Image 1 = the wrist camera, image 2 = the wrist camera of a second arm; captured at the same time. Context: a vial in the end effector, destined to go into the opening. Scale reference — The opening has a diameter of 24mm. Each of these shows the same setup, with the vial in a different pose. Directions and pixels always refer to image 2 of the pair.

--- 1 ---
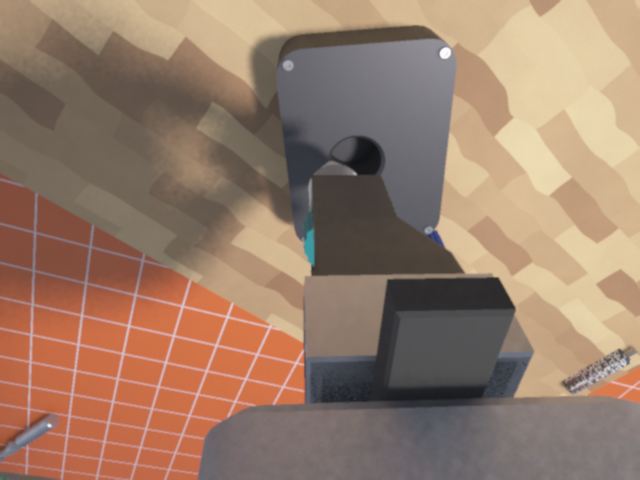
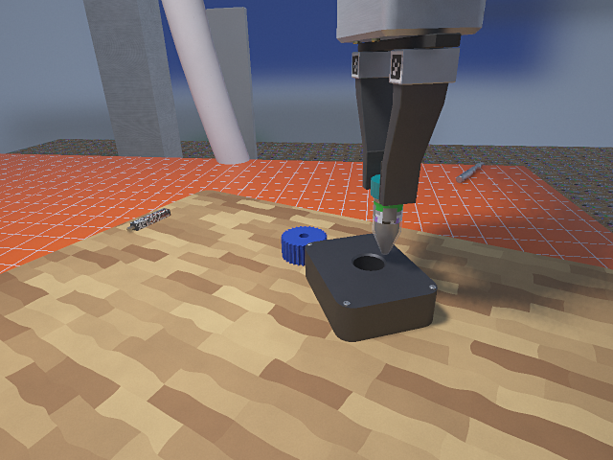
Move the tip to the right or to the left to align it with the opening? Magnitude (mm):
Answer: left, 11.6 mm
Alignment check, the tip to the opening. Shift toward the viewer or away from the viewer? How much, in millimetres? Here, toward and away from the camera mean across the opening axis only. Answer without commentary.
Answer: toward, 2.9 mm
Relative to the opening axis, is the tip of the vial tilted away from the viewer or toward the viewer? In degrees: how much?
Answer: 0 degrees

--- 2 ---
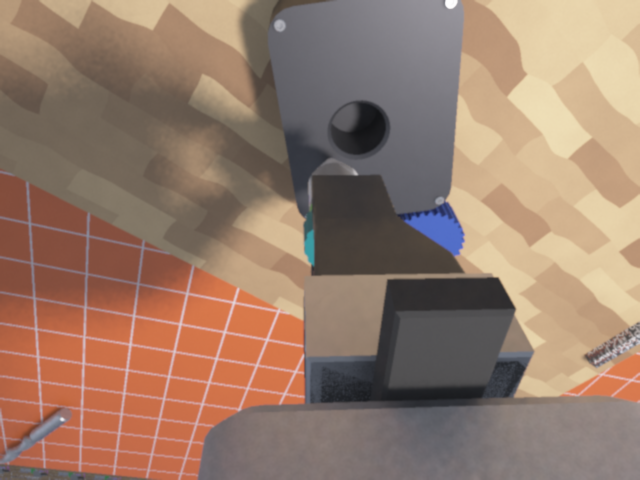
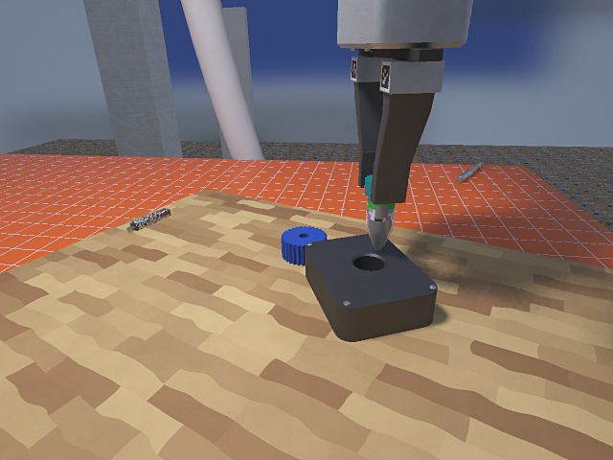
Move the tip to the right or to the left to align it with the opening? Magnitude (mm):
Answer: left, 6.4 mm
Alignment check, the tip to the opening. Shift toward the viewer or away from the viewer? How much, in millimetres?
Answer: toward, 17.0 mm
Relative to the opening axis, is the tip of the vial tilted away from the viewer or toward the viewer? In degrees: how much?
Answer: 0 degrees

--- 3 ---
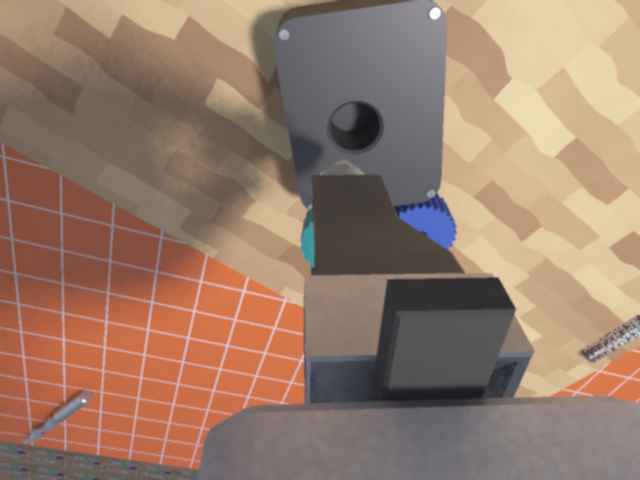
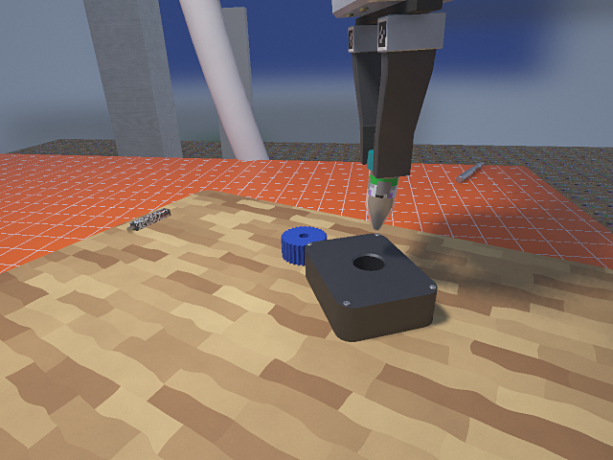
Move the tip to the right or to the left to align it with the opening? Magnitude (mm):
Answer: left, 3.9 mm
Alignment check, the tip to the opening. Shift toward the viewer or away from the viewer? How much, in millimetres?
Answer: toward, 8.9 mm
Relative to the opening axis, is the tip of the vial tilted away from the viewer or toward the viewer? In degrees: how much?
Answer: toward, 2 degrees

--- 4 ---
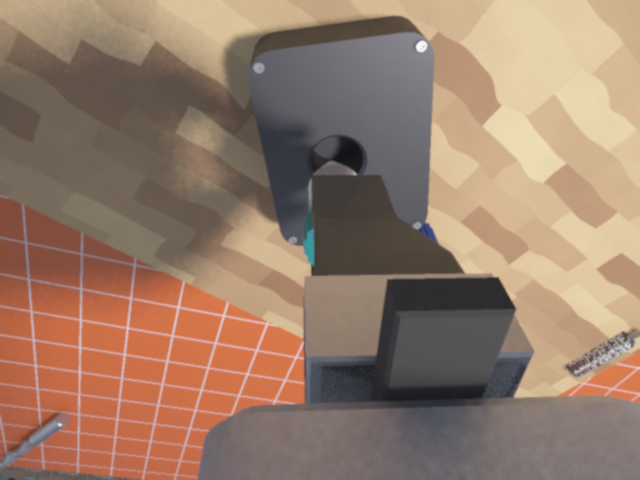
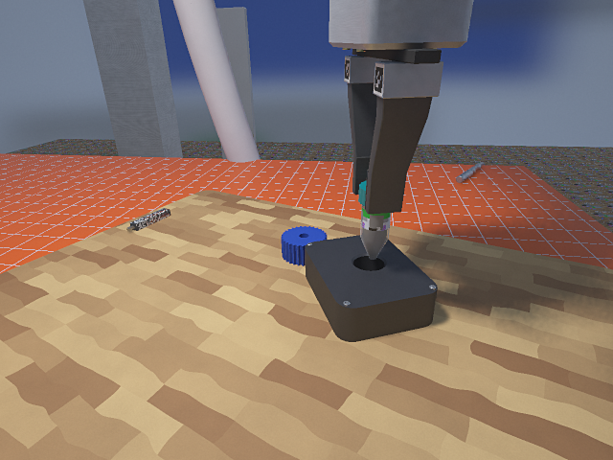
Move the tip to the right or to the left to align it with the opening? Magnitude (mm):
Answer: left, 2.6 mm
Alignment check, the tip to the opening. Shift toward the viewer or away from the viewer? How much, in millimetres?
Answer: toward, 1.2 mm
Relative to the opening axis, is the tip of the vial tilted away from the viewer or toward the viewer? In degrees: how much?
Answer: away, 2 degrees
